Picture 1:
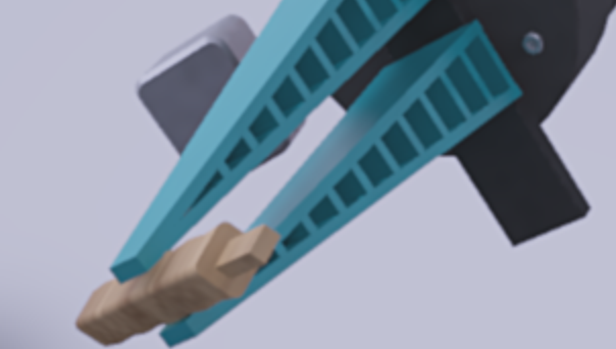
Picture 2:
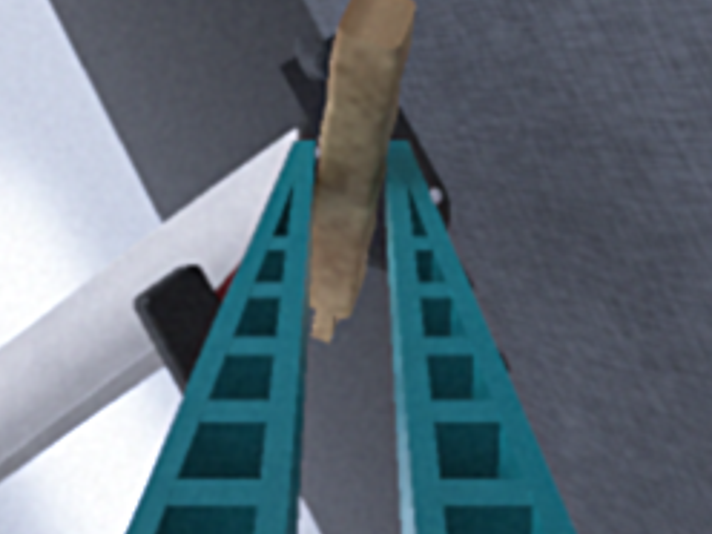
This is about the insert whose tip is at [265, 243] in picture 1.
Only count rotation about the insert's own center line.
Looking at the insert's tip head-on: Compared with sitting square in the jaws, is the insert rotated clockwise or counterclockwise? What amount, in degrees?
18 degrees counterclockwise

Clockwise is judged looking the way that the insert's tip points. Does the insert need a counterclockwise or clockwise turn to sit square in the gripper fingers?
counterclockwise
